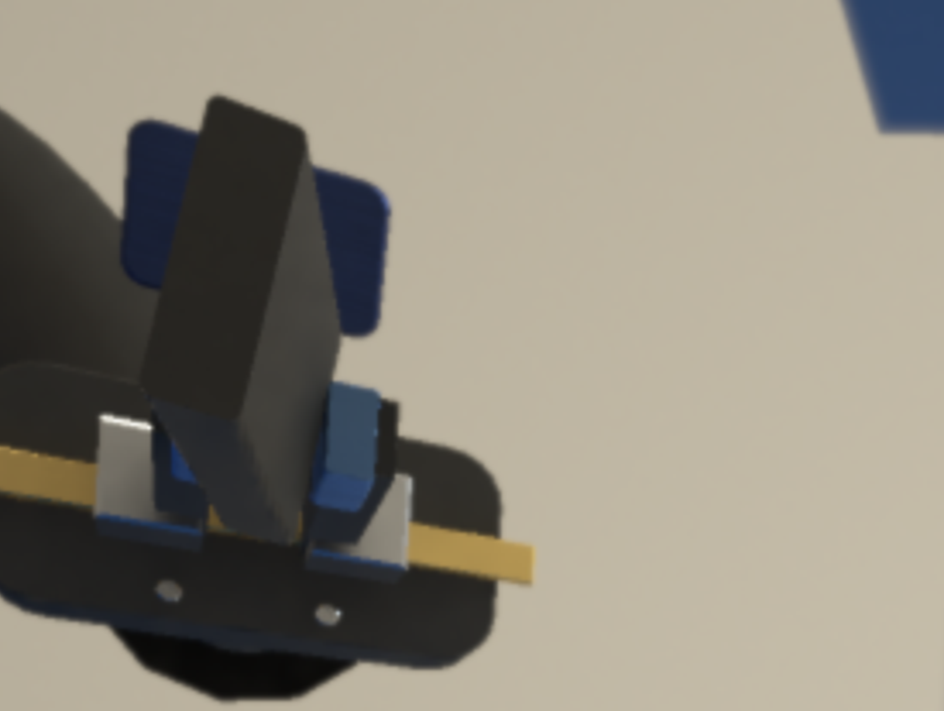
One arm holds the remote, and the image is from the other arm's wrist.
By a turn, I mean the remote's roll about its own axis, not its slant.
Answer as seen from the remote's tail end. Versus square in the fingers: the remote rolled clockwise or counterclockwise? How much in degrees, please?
counterclockwise, 8.3 degrees
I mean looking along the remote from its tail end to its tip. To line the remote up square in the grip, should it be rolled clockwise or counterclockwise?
clockwise
